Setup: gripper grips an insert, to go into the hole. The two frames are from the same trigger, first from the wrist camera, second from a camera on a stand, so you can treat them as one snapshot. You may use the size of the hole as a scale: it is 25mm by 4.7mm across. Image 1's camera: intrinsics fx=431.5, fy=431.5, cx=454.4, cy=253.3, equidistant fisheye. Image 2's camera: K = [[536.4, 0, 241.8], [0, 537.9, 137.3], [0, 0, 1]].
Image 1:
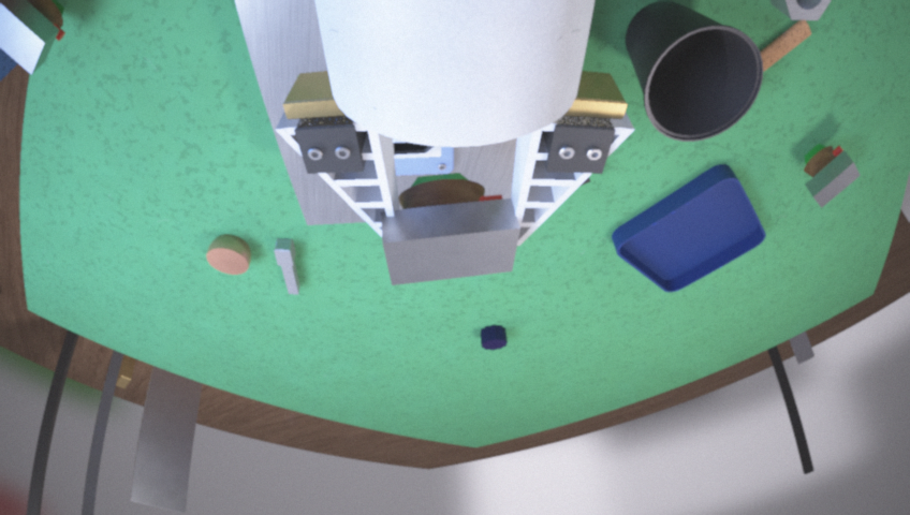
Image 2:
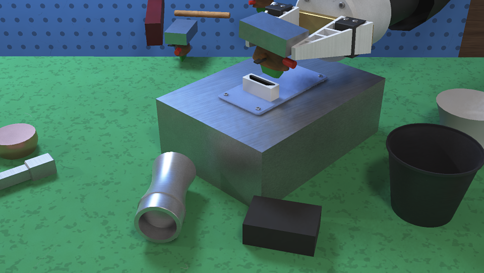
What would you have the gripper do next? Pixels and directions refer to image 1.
Swing the insert's rear end 5° left, pivoting on its tip. Shift the insert 14.5 mm left and 5.4 mm to the near side. Then push it straight in.
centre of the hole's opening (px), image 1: [403, 148]
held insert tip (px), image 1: [438, 176]
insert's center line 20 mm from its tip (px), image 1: [444, 213]
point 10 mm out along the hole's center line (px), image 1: [402, 164]
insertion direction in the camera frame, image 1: [-0.06, -0.80, 0.59]
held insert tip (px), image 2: [269, 74]
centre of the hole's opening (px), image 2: [260, 80]
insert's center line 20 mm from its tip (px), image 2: [271, 51]
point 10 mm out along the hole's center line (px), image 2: [260, 69]
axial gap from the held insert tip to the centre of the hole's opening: 12.0 mm
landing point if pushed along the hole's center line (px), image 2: [269, 88]
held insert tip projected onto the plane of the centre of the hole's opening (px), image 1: [437, 157]
